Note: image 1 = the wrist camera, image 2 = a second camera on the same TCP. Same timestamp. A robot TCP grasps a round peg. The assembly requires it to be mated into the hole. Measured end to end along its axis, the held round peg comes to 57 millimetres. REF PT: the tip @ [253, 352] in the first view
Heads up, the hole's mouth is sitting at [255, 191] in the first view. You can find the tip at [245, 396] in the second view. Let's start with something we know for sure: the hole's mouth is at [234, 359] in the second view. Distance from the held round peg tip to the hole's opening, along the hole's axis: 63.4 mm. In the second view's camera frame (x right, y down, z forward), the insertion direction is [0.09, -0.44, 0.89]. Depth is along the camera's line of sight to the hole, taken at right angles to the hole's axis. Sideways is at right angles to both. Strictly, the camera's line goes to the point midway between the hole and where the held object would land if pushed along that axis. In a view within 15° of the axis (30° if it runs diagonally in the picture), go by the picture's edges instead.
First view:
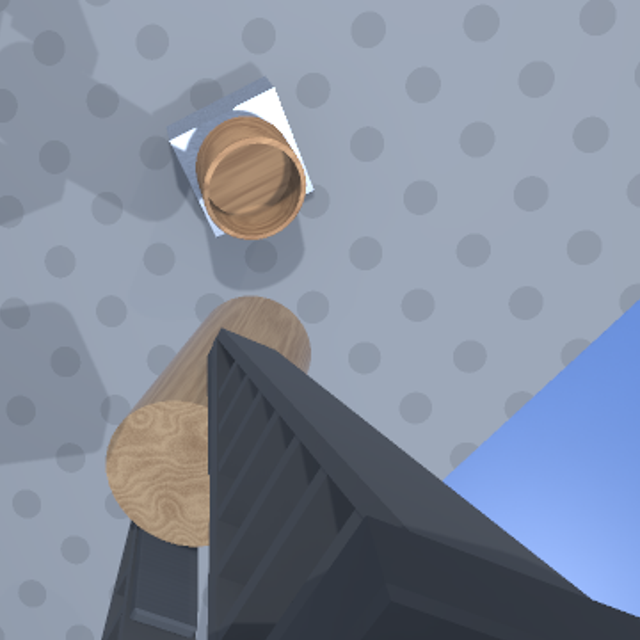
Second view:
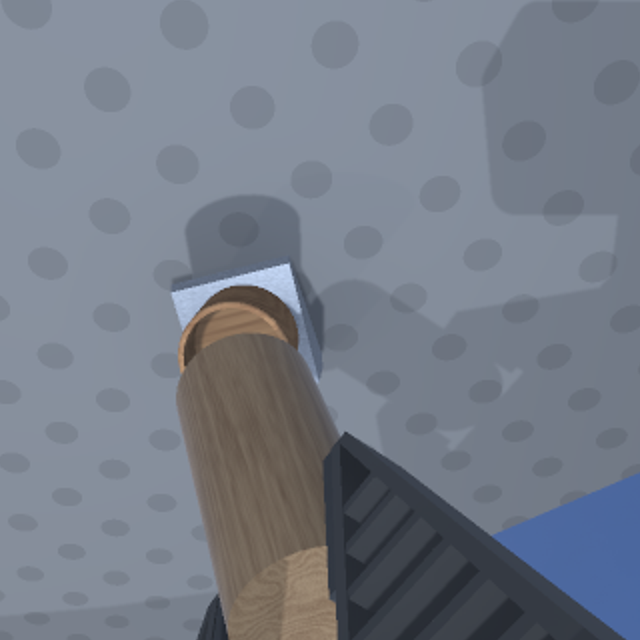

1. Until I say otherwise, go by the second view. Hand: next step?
Tilt the round peg's tail end 22° left and 4° toward the camera, pivoting on its tip. Shift the round peg 5.6 mm left and 15.5 mm away from the camera. Then guide it straight in.
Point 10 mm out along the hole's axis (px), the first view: [261, 204]
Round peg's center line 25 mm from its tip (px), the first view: [228, 396]
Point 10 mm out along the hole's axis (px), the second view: [227, 371]
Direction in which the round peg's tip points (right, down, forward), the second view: [-0.22, -0.63, 0.74]
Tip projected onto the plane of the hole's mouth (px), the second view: [282, 316]
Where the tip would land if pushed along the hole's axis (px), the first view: [218, 238]
